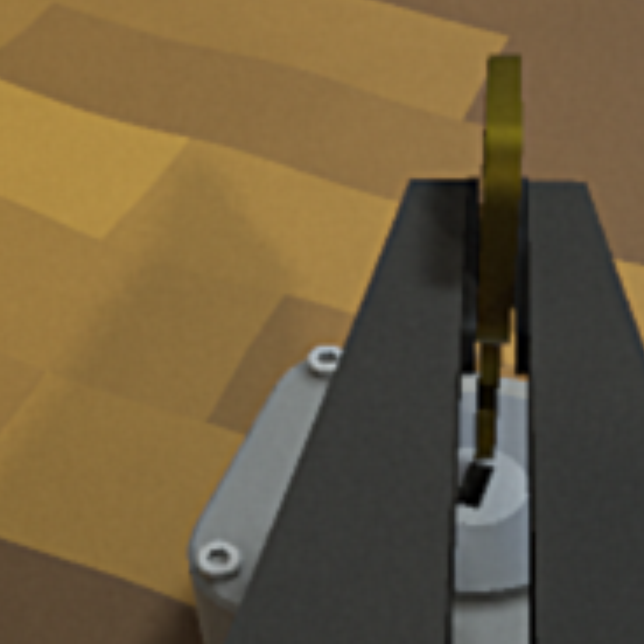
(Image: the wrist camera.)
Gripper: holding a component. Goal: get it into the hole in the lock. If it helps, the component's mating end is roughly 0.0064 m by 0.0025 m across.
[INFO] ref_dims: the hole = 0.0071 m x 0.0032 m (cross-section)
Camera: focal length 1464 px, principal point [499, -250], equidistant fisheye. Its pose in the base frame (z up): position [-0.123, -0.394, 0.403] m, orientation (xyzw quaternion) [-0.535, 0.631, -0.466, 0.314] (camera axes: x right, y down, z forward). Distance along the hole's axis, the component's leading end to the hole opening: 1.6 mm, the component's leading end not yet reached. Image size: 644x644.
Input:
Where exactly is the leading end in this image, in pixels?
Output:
[484, 454]
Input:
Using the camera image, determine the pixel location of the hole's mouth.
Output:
[474, 485]
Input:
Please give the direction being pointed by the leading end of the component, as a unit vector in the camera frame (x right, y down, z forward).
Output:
[-0.05, 0.96, 0.27]
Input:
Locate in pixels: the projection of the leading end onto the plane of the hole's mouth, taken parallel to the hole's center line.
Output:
[484, 463]
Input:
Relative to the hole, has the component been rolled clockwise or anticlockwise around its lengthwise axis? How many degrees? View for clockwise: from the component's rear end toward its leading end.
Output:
14 deg anticlockwise
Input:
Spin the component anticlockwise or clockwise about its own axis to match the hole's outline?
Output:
Clockwise
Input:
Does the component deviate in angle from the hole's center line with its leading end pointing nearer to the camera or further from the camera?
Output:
Nearer
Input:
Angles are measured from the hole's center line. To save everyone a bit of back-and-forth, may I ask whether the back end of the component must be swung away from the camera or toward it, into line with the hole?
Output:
Toward
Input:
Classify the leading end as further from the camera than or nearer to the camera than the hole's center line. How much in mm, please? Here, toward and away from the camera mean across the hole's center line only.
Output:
3.5 mm further
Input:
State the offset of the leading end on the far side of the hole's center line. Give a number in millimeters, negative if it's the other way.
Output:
3.5
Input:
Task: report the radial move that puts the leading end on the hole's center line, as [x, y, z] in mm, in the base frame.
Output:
[-3.2, 1.9, 0.0]
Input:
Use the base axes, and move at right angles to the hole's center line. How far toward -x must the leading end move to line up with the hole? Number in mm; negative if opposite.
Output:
3.2
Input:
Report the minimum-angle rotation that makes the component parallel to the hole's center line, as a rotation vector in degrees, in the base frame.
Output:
[-3, -5, 0]
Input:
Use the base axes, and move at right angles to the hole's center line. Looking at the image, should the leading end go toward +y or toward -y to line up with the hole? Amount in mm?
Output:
1.9 mm +y
